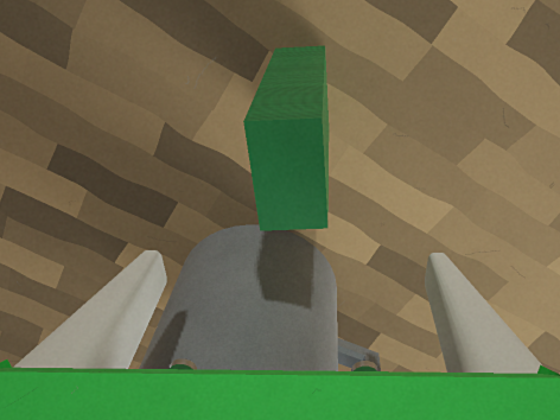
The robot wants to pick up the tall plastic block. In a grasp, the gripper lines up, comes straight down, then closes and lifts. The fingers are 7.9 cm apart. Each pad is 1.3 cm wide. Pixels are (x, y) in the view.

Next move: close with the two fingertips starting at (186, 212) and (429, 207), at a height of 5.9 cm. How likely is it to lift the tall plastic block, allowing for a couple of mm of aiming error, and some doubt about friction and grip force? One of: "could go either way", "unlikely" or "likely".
could go either way
